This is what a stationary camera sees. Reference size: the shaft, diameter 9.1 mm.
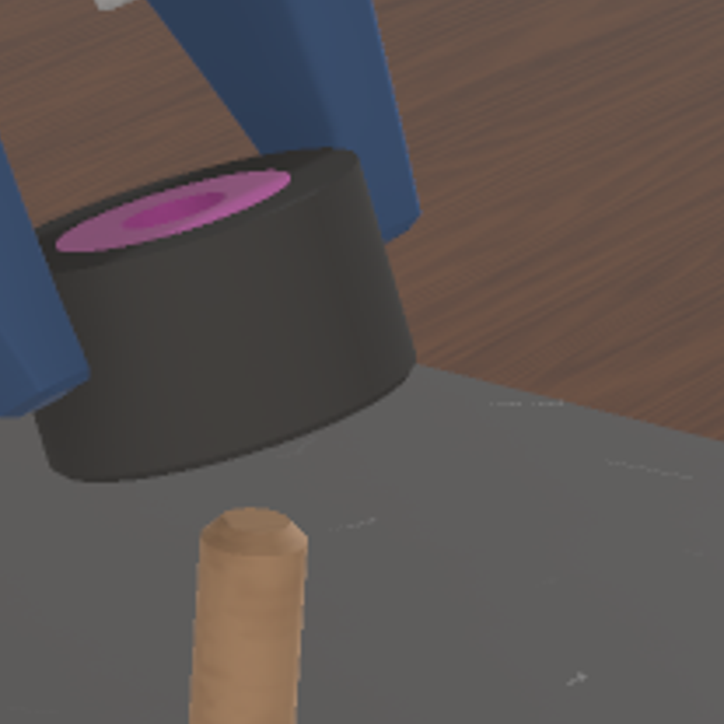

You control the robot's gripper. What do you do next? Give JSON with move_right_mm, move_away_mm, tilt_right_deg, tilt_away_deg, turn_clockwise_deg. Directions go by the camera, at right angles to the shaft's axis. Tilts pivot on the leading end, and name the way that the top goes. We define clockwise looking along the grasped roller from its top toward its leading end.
{"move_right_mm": 2.2, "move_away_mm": -2.7, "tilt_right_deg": 20, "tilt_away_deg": -7, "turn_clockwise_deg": 0}
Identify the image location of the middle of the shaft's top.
[255, 520]
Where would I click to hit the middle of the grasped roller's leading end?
[235, 418]
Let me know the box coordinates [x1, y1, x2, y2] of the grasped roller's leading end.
[51, 352, 419, 485]
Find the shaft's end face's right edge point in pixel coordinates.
[290, 522]
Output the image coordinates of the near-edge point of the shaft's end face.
[254, 532]
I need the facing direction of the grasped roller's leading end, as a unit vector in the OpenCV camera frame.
[0.28, 0.94, 0.19]
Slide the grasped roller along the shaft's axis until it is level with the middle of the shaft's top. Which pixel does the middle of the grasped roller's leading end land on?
[229, 507]
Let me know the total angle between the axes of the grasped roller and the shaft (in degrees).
21
